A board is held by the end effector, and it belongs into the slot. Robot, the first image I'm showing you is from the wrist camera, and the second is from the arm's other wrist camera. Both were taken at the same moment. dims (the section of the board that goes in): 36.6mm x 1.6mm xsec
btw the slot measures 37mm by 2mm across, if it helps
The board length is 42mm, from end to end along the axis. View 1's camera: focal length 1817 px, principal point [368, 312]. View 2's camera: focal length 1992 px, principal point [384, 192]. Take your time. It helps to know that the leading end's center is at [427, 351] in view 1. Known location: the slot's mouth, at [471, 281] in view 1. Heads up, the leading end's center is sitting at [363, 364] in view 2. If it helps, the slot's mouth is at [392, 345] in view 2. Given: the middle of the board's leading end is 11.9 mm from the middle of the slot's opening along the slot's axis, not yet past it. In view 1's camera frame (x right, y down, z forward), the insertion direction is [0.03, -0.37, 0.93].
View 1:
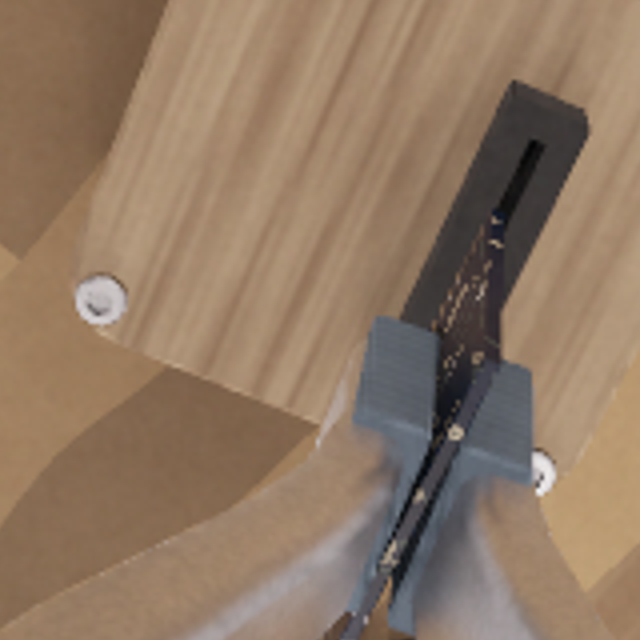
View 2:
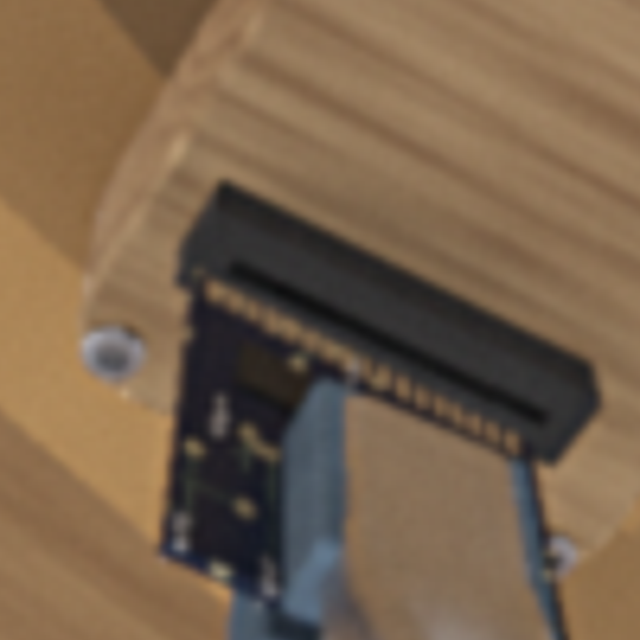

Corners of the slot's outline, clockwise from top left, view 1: [530, 138], [546, 144], [415, 416], [400, 410]
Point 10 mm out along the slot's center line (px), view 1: [472, 313]
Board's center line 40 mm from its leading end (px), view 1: [406, 521]
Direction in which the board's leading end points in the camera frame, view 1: [0.08, -0.37, 0.93]
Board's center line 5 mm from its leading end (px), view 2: [365, 392]
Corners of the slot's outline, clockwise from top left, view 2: [234, 257], [553, 414], [542, 428], [225, 273]
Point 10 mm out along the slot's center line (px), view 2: [396, 401]
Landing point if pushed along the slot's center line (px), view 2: [361, 298]
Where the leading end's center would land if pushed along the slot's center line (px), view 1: [427, 311]
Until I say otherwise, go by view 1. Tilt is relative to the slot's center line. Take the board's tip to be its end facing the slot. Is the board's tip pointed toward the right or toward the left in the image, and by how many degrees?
Toward the right, 2°
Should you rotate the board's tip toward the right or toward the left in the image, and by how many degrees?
Toward the left, 2°
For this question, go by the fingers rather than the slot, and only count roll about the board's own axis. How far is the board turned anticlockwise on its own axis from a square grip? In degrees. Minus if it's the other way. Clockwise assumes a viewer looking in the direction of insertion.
-4
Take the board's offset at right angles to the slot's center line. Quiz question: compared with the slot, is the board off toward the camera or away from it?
Away from it
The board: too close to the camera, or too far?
Too far
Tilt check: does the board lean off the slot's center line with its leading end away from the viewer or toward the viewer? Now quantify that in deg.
0°
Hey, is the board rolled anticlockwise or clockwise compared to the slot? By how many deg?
Clockwise, 1°
